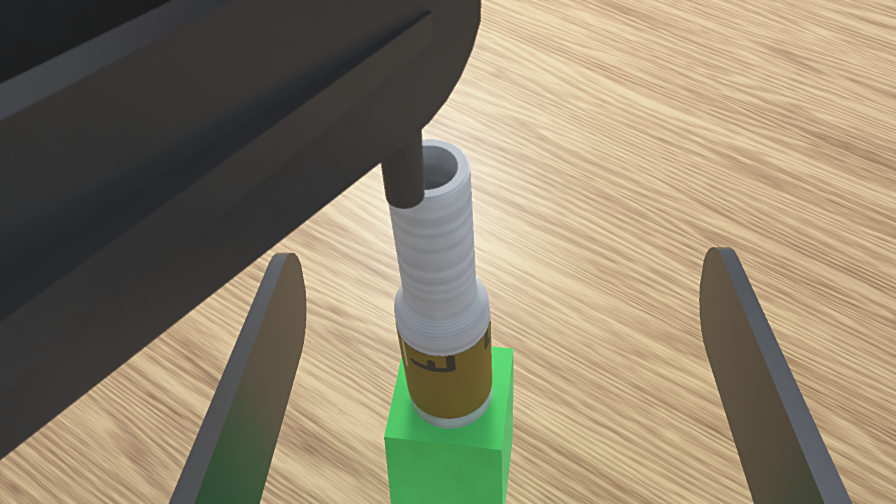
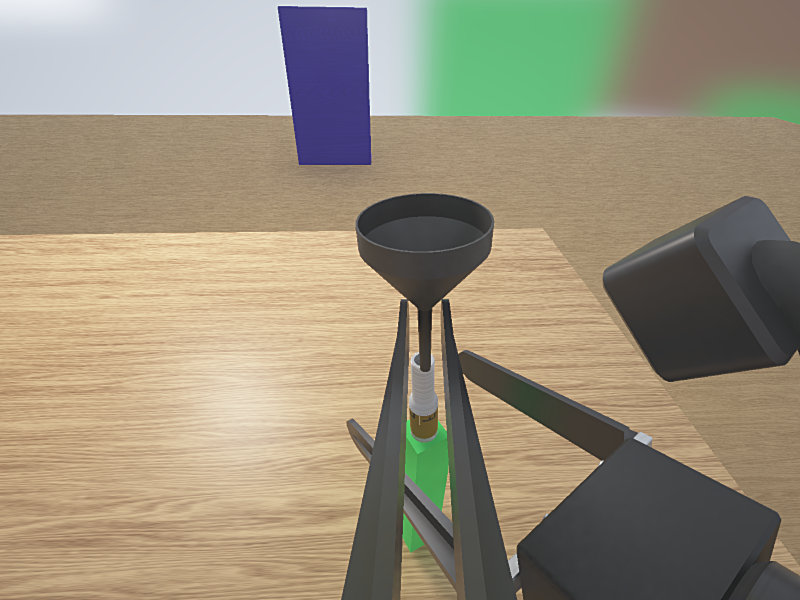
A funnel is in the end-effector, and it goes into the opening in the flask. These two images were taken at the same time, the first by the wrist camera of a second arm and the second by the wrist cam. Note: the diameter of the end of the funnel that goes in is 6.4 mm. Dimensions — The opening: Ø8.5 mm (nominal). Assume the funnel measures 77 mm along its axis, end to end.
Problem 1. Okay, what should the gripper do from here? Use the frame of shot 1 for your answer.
Shift the funnel 0.33 cm right and 0.49 cm away from the camera. Then push it straight in.
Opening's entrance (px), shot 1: (426,167)
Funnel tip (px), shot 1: (405,194)
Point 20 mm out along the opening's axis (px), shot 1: (413,44)
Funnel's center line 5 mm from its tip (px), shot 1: (402,166)
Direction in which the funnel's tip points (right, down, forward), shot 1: [0.03, 0.66, 0.75]
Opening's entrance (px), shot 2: (422,359)
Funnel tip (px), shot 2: (425,368)
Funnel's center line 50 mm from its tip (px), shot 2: (424,280)
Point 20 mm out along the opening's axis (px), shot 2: (422,329)
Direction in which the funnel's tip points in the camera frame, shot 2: [0.04, 0.81, 0.59]
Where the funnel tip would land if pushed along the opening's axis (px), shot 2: (425,368)
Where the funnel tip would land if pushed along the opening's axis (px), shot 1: (405,196)
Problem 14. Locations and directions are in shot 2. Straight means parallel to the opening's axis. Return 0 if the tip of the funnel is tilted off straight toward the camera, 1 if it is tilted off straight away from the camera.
0
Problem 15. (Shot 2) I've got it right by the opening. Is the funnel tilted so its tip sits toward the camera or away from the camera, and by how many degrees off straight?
Tip toward the camera, 3°
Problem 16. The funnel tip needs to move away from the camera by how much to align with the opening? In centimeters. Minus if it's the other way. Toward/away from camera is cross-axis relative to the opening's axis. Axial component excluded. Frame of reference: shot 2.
0.57
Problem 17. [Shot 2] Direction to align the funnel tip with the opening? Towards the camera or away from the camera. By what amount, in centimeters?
Away, 0.57 cm
